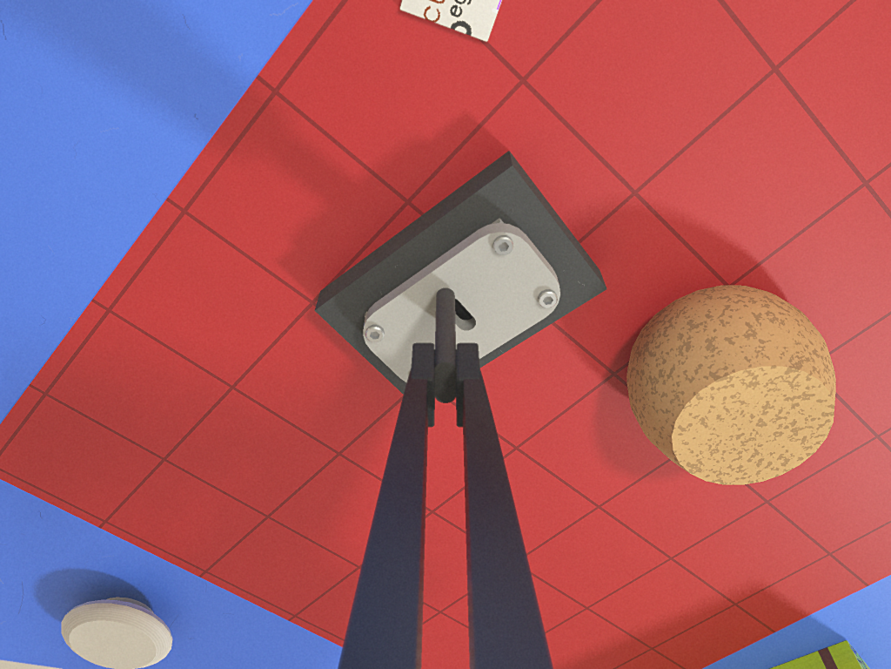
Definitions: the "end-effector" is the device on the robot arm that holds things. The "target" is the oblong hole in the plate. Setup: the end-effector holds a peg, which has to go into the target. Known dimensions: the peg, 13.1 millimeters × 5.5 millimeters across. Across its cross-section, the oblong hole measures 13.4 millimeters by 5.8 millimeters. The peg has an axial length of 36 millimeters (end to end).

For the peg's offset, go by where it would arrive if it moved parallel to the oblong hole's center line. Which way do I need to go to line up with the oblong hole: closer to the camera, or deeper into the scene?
Deeper into the scene.
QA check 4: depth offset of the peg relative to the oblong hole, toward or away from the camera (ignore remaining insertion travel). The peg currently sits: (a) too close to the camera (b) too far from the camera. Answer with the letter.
a
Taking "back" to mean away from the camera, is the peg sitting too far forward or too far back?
too far forward
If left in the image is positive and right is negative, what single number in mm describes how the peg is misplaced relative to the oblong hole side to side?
+4 mm
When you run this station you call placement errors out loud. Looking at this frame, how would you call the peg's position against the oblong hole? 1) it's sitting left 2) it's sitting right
1
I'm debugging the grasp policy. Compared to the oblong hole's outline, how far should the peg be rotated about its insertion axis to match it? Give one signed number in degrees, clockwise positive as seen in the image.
-38°
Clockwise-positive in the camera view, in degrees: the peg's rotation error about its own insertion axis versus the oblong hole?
38°
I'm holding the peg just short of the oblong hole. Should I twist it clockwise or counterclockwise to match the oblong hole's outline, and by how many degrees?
Counterclockwise, 38 degrees.
